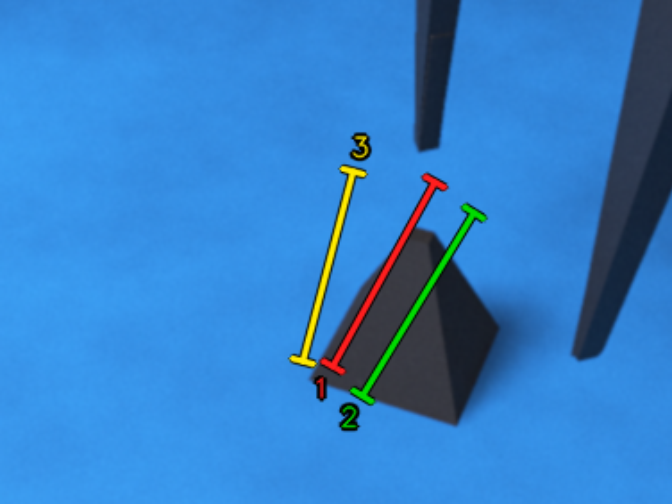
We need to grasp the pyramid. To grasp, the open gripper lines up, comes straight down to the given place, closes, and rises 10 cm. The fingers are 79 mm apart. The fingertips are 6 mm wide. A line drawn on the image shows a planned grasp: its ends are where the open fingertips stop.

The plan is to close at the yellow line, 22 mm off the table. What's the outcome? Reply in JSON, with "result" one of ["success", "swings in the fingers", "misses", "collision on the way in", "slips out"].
{"result": "misses"}
